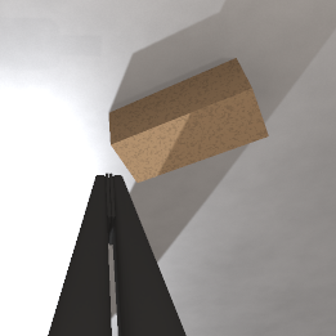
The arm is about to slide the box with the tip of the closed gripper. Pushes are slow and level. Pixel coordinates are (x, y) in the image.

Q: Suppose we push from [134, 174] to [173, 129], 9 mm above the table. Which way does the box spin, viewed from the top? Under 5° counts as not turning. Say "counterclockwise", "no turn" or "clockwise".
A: clockwise
